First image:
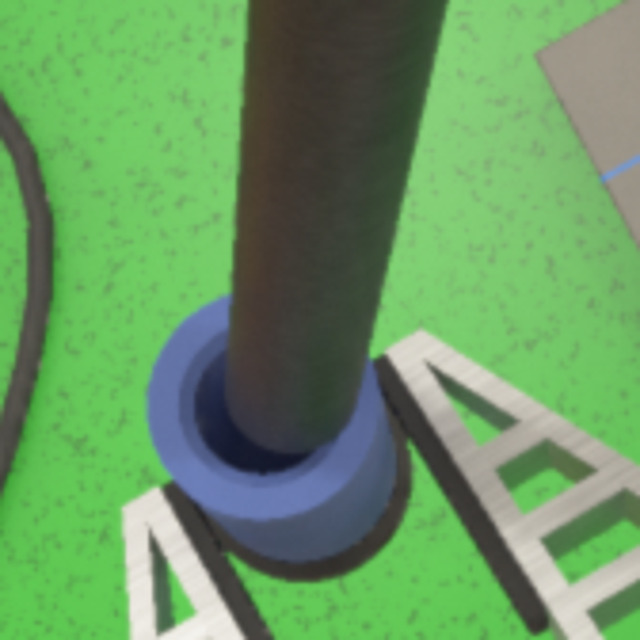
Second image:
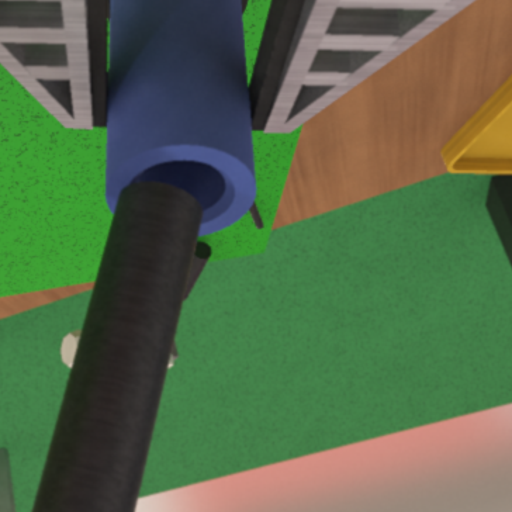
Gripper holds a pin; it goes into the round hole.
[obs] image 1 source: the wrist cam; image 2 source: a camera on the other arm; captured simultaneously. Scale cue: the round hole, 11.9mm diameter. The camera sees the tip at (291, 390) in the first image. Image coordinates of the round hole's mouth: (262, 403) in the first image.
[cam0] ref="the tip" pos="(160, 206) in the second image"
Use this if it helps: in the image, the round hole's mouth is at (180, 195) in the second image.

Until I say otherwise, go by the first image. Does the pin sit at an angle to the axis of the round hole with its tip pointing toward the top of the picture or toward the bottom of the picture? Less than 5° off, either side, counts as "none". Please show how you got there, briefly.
Tip at (291, 390)
50 mm back along its center line: (335, 80)
If it were straight, that would be at (216, 238)
The difference has a component of 160.9 px toward the top of the picture
At about 16.5 px/mm, that's 160.9 / 16.5 = 9.8 mm
Its back end leans asin(9.8 / 50) = 11° that way, so its tip points toward the bottom of the picture
So: Down

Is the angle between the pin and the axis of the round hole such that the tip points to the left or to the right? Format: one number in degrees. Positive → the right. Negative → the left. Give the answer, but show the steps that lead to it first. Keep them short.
Tip at (291, 390)
50 mm back along its center line: (335, 80)
If it were straight, that would be at (216, 238)
The difference has a component of 117.2 px to the right
At about 16.91 px/mm, that's 117.2 / 16.91 = 6.9 mm
Its back end leans asin(6.9 / 50) = 8° that way, so its tip points to the left
So: -8

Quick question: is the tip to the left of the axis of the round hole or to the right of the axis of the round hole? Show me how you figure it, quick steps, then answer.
Tip at (291, 390), round hole at (262, 403)
Gap along the axis ≈ 2.4 mm
Pushed straight in, it lands at (294, 395)
Its miss has a component of 32.3 px to the right
Scale that way ≈ 11.93 px/mm
Offset = 32.3 / 11.93 = 2.7 mm
So: Right

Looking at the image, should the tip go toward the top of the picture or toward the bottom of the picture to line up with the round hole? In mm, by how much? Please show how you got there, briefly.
Tip at (291, 390), round hole at (262, 403)
Gap along the axis ≈ 2.4 mm
Pushed straight in, it lands at (294, 395)
Its miss has a component of 7.3 px toward the top of the picture
Scale that way ≈ 11.81 px/mm
Offset = 7.3 / 11.81 = 0.6 mm
So: 0.6 mm down
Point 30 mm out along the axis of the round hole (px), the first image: (217, 328)
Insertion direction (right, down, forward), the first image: [0.12, 0.12, 0.99]
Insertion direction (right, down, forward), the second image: [0.01, -0.90, 0.44]
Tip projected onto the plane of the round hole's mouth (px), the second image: (160, 191)

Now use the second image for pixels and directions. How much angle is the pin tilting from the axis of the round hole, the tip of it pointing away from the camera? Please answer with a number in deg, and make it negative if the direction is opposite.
-5

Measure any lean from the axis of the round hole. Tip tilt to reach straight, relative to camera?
5° away from the camera.

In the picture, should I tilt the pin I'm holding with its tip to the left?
Yes
